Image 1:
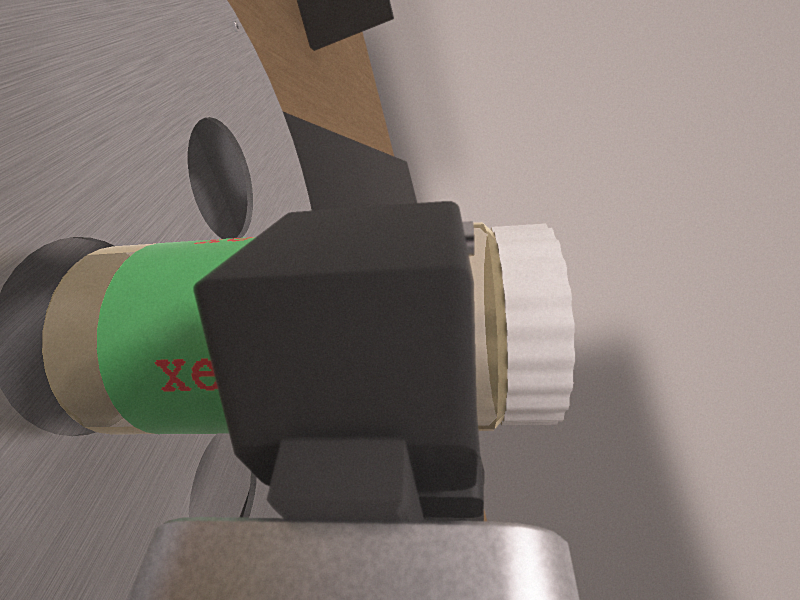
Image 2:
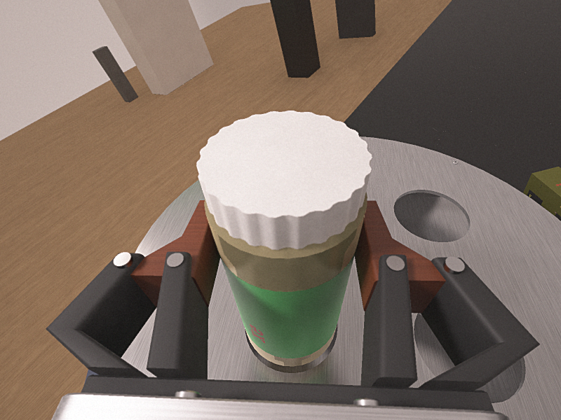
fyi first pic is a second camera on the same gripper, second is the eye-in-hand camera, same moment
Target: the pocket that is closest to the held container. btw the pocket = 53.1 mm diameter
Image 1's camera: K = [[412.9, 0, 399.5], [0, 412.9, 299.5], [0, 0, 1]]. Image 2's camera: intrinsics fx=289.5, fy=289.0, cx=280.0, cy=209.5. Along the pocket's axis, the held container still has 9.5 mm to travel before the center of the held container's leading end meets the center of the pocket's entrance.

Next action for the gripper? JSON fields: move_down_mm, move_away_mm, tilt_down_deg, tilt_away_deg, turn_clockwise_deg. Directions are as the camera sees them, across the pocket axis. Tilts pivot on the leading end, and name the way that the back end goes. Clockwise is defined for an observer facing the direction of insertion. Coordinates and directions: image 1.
{"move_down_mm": -1.4, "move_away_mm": 1.3, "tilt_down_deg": 0, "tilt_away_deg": 0, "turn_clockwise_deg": 0}
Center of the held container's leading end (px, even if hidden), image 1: (124, 338)
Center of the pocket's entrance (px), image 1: (96, 334)
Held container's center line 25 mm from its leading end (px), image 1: (212, 335)
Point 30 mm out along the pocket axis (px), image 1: (198, 330)
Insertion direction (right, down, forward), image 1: [-0.99, 0.05, 0.12]
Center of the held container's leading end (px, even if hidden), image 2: (290, 318)
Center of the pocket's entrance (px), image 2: (290, 321)
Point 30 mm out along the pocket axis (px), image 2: (289, 297)
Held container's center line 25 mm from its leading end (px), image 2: (289, 297)
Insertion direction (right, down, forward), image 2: [0.05, 0.68, 0.73]
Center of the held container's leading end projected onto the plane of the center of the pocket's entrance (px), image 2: (290, 325)
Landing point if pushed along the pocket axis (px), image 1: (92, 339)
